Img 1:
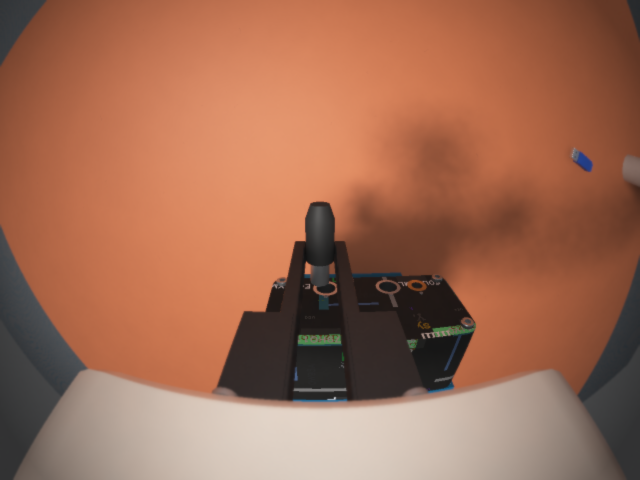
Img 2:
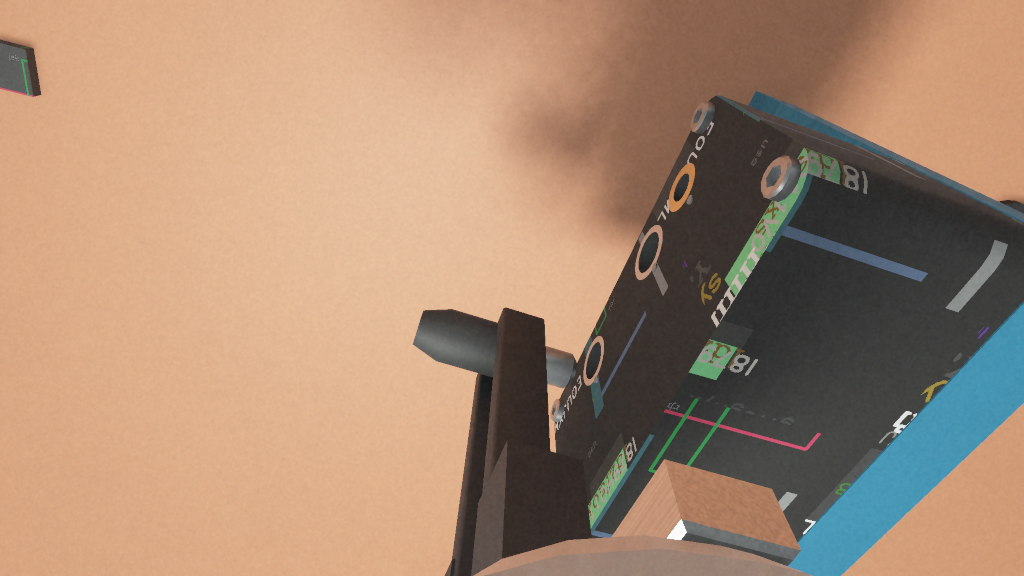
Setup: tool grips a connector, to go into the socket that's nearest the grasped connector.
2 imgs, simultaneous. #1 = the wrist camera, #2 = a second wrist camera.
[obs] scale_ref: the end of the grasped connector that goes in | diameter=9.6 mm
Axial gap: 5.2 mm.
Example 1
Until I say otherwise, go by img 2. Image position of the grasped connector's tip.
(572, 372)
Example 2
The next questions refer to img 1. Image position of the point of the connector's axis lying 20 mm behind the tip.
(319, 248)
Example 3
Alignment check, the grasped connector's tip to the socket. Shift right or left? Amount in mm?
3.2 mm right
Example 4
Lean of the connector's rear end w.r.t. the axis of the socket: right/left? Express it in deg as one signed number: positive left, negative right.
-1
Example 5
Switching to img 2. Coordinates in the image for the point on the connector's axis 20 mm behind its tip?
(501, 351)
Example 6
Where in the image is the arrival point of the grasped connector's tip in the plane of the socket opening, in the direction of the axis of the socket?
(590, 377)
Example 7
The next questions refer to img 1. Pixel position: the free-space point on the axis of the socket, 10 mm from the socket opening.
(326, 272)
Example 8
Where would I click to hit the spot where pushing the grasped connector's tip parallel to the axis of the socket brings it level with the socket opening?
(320, 291)
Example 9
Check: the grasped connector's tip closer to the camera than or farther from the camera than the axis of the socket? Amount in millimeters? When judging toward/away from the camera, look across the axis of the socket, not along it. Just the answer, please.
3.4 mm closer
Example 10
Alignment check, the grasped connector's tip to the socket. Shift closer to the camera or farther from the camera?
Farther
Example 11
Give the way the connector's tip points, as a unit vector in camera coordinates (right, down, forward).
[0.00, 0.92, 0.39]
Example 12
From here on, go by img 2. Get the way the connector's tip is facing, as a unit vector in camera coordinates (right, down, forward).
[0.95, 0.29, 0.14]
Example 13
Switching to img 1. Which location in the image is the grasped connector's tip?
(319, 283)
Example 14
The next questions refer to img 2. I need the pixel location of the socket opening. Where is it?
(593, 360)
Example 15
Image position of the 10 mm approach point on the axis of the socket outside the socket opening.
(558, 350)
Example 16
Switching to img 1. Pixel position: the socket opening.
(326, 288)
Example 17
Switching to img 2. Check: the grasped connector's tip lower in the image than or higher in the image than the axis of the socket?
Lower
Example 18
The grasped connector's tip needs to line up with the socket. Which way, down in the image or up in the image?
Up
